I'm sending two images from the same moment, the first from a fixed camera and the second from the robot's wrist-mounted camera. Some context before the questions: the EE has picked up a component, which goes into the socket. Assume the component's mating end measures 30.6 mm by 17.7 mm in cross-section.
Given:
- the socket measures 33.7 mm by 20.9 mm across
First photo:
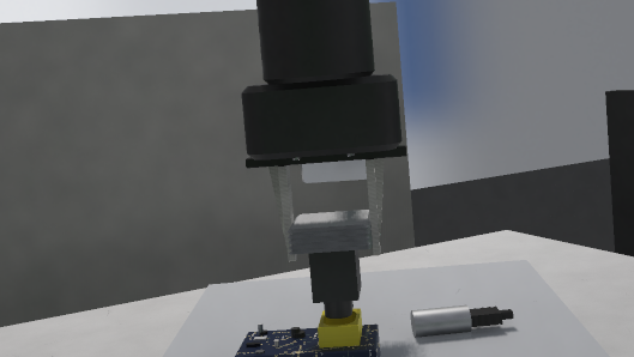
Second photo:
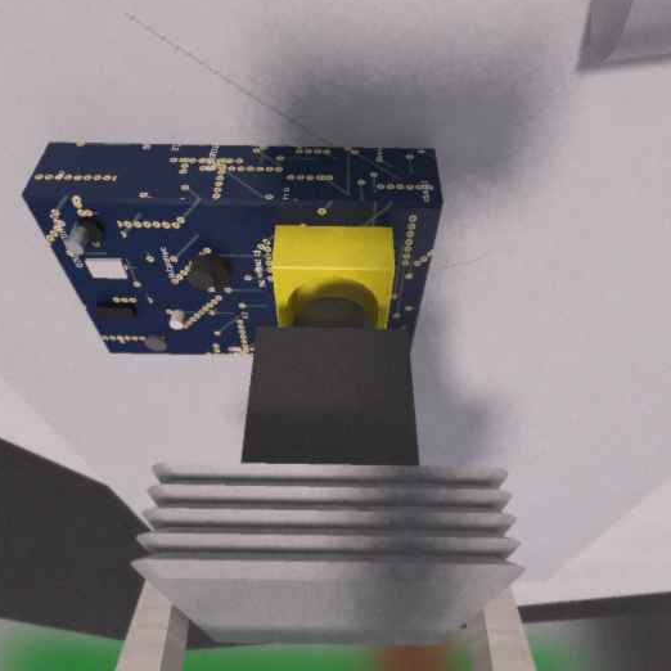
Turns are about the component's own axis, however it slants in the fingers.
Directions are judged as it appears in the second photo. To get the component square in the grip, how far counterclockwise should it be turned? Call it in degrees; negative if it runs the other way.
0
